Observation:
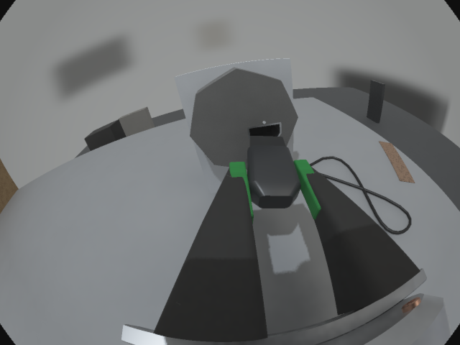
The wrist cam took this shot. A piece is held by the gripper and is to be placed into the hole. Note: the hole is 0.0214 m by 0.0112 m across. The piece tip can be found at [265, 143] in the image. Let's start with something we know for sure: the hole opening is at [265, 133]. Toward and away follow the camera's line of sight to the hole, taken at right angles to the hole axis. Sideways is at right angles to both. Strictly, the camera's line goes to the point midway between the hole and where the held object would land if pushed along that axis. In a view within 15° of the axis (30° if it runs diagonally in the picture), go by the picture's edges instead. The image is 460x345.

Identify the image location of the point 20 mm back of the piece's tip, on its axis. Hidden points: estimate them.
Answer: [269, 162]

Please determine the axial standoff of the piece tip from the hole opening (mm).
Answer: 7.9

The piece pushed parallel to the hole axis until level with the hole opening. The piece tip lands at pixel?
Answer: [262, 137]

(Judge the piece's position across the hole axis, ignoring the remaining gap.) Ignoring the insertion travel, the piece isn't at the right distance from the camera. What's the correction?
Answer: Bring it closer to the camera.

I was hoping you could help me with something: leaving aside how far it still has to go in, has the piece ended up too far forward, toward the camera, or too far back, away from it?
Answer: back

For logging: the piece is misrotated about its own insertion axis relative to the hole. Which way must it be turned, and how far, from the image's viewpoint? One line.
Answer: counterclockwise 8 degrees

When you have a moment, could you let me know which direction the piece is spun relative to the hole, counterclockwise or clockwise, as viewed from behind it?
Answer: Clockwise

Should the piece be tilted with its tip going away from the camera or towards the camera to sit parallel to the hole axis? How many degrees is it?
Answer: 0°

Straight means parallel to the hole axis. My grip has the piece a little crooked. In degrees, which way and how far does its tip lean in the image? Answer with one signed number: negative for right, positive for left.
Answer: -9°
